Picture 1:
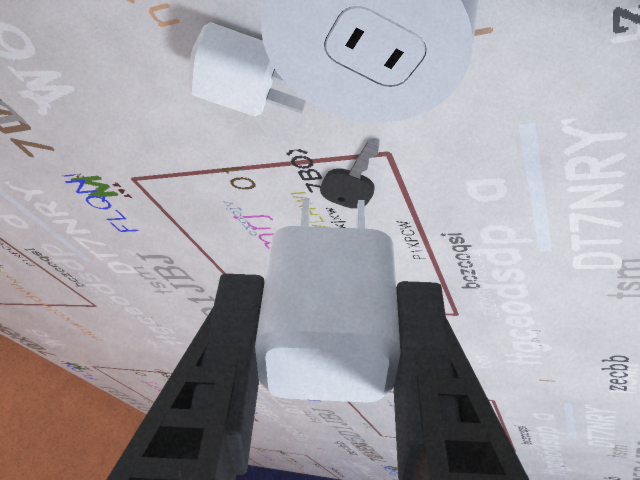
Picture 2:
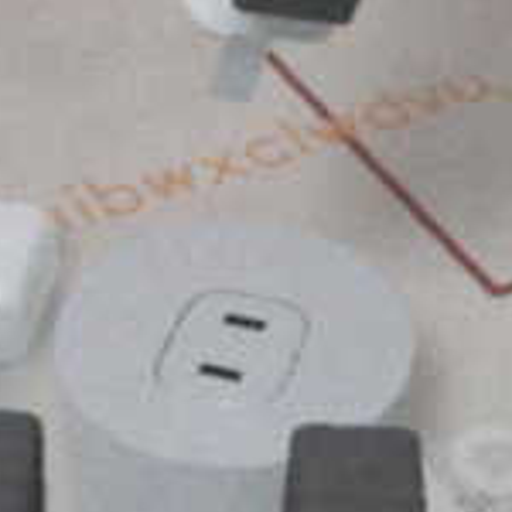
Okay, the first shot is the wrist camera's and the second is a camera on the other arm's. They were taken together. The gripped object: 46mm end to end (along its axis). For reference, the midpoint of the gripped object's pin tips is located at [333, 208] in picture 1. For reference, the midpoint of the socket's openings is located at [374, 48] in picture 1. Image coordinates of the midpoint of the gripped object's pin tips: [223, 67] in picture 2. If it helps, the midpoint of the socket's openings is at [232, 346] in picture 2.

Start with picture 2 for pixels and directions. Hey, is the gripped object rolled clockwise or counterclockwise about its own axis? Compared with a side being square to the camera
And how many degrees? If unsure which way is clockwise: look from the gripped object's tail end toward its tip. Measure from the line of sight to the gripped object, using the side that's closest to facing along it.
counterclockwise, 17°

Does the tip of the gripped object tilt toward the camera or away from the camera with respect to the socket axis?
away

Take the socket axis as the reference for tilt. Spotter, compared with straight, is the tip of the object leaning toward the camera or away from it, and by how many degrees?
Away from the camera, 9°

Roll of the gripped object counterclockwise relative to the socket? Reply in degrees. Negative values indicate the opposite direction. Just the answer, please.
24

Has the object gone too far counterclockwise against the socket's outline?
Yes

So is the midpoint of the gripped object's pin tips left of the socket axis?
yes

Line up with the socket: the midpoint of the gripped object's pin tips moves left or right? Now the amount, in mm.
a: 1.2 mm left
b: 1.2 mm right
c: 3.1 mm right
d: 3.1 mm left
b

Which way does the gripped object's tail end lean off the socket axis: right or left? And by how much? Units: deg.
right, 15°

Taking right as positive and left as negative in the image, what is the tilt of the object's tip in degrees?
-15°
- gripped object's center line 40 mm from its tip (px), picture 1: [327, 349]
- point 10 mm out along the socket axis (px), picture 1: [368, 73]
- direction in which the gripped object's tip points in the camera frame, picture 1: [0.04, -0.70, 0.71]
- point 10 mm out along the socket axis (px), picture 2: [232, 302]
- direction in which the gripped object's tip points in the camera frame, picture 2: [-0.21, 0.61, 0.76]
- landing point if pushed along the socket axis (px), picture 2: [225, 345]
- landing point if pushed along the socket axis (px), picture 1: [372, 52]

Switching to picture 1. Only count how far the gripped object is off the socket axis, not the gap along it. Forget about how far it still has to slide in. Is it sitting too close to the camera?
No
